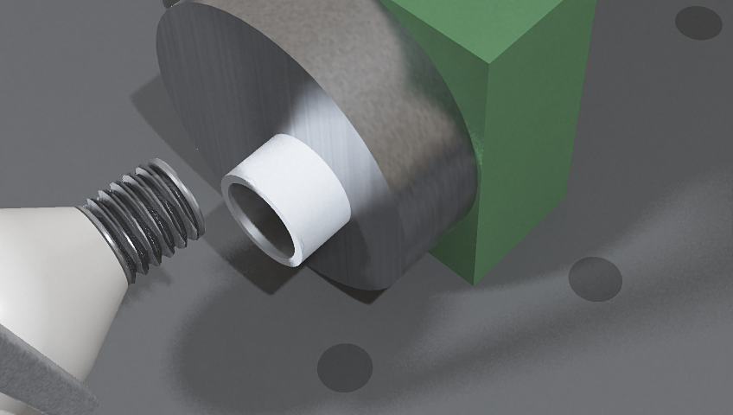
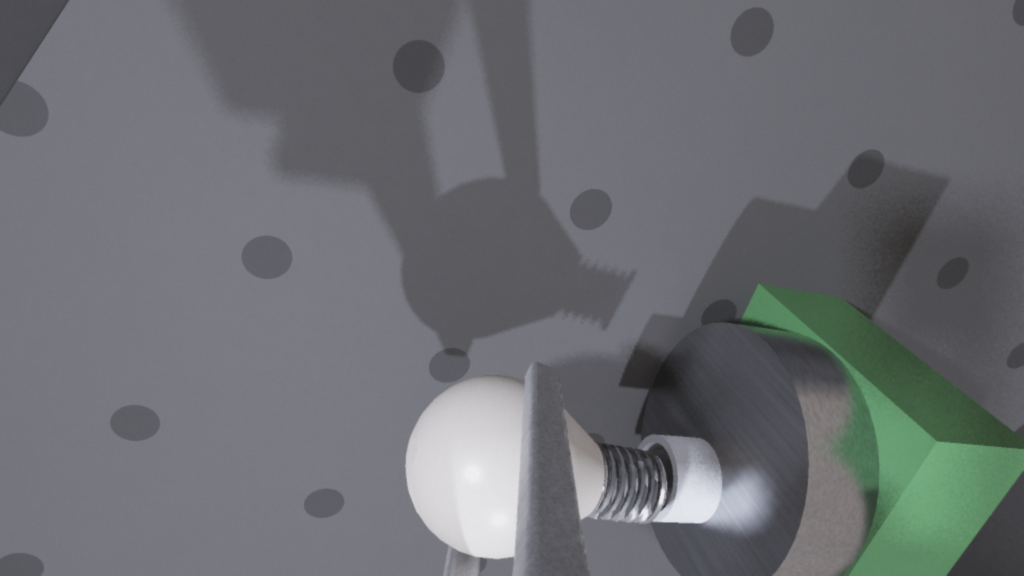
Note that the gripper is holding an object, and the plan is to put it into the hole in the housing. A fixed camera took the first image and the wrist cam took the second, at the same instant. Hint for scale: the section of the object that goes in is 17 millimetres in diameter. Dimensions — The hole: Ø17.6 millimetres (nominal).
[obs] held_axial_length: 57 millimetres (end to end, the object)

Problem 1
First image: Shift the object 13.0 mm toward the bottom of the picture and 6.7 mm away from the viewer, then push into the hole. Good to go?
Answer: Not yet. Swing the object's tail end 5.4° toward the bottom of the picture and 3.4° toward the viewer, pivoting on its leading end. Then make that move, and slide it straight in.
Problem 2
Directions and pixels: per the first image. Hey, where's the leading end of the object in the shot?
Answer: [179, 195]
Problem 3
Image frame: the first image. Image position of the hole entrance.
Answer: [261, 221]
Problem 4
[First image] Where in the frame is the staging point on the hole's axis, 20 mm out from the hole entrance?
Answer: [181, 289]
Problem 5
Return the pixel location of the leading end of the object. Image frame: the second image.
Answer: [645, 487]
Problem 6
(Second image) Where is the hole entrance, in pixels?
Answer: [653, 477]
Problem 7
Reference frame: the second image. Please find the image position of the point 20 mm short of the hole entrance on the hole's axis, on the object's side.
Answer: [583, 473]
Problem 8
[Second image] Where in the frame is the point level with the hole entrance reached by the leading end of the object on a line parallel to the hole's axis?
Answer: [687, 489]
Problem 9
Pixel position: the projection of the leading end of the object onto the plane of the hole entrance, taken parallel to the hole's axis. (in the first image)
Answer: [225, 158]
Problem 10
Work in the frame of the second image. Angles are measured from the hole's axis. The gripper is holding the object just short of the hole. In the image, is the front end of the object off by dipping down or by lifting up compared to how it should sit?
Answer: down
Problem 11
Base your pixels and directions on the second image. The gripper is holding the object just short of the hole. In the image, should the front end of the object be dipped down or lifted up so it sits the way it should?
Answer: up
